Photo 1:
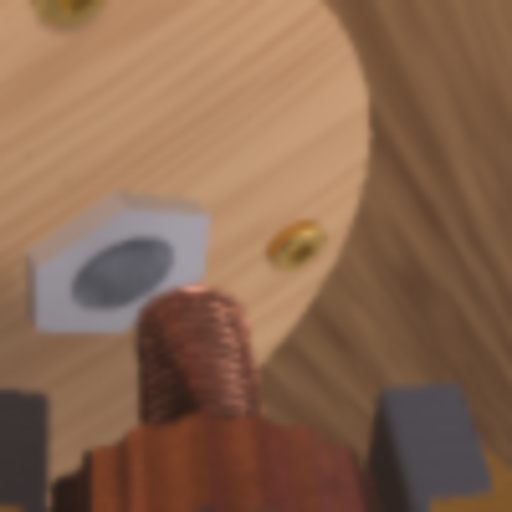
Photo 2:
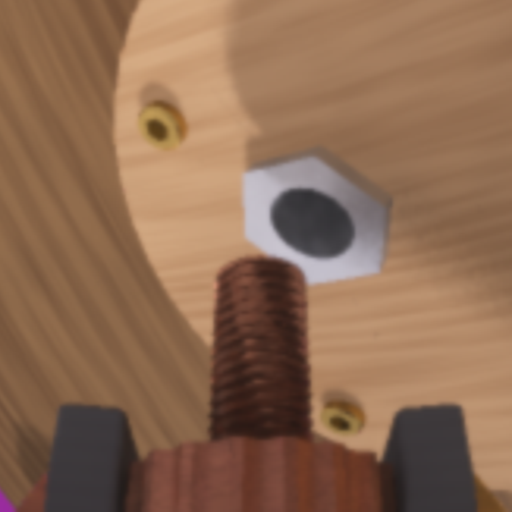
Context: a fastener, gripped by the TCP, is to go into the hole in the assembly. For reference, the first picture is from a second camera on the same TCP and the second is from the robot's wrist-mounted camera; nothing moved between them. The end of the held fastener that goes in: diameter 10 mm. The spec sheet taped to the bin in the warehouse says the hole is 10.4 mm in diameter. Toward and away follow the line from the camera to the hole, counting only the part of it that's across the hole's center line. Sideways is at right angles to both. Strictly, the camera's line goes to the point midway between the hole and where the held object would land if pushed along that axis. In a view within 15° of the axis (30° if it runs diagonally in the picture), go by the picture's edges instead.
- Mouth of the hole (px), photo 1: [123, 275]
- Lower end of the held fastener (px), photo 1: [192, 323]
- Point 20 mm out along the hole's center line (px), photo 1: [230, 430]
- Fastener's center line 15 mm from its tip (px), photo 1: [203, 434]
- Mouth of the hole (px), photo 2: [311, 224]
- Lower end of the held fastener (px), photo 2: [260, 278]
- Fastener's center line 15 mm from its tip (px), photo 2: [260, 396]
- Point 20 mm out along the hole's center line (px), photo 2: [232, 335]
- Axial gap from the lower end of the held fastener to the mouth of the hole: 9.0 mm
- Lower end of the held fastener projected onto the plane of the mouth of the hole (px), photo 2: [294, 232]
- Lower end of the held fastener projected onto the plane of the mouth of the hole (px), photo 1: [145, 255]
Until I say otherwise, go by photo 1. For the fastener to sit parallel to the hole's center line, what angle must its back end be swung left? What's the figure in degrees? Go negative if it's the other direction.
-18
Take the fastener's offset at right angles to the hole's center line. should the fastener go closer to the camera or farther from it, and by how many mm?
farther from the camera, 1.1 mm
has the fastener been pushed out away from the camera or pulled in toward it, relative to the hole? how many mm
pulled in toward the camera, 1.1 mm
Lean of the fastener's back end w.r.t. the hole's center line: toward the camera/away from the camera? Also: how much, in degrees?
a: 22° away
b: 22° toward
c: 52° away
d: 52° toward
b
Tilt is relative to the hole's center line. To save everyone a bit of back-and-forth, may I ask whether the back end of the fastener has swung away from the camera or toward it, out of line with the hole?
Toward
